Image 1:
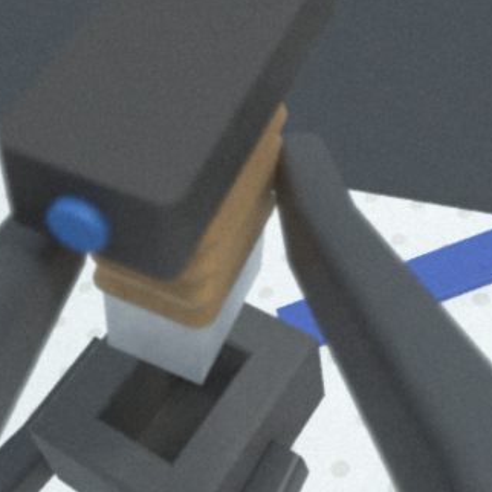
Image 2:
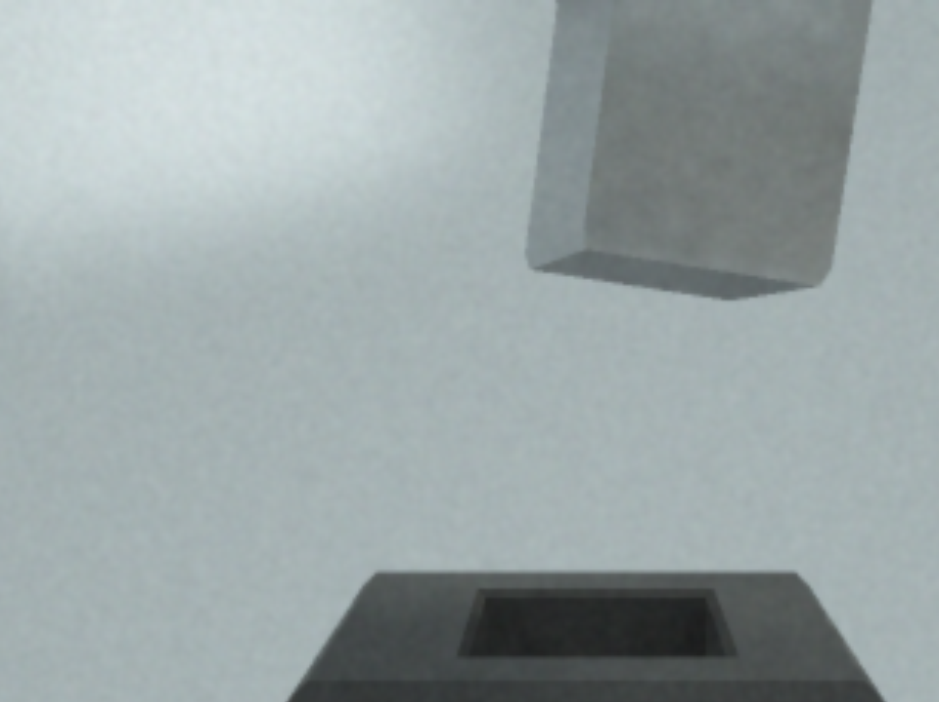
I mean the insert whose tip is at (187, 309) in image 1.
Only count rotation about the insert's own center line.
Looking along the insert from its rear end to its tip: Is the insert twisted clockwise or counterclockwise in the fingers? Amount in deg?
Clockwise, 25.3 degrees
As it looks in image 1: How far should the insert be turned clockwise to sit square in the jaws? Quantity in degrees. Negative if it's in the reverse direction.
-25.3
